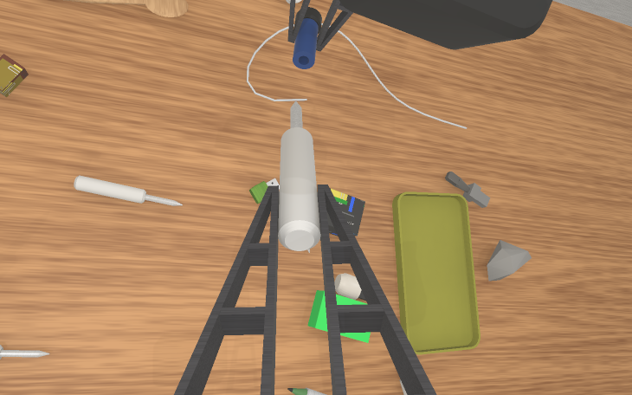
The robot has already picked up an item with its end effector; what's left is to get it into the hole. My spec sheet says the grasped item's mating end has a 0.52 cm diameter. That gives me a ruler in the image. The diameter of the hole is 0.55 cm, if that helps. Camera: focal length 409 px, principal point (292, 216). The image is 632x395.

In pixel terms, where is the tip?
(295, 102)
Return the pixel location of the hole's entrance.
(303, 60)
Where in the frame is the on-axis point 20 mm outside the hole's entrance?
(300, 90)
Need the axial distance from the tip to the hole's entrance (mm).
28
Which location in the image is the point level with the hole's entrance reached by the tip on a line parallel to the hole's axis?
(301, 59)
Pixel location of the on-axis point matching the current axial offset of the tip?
(298, 103)
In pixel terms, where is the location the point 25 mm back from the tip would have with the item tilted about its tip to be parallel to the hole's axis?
(290, 145)
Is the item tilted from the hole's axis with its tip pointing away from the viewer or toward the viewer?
Away
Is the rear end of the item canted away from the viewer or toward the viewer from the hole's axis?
Toward
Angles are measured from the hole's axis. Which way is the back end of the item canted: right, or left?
It's canted right.
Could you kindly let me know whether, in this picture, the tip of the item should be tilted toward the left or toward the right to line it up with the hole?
The tip should be tilted toward the right.
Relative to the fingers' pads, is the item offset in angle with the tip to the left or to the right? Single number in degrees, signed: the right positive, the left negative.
0
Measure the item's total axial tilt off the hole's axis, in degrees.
22
